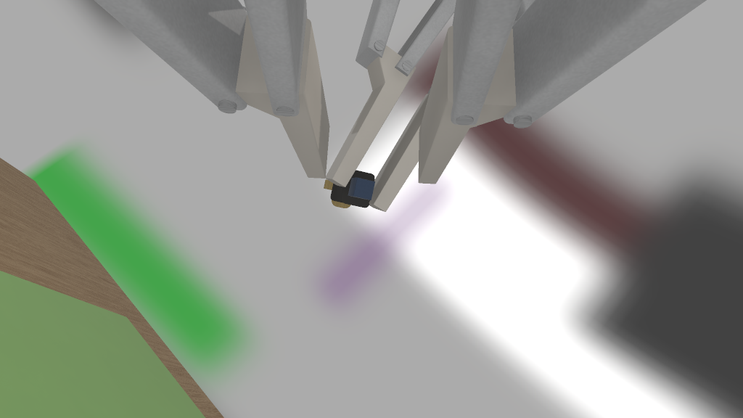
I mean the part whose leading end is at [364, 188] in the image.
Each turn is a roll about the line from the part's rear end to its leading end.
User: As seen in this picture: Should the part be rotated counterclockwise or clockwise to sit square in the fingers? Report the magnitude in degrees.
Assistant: 19 deg clockwise
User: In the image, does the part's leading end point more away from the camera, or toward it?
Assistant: Toward
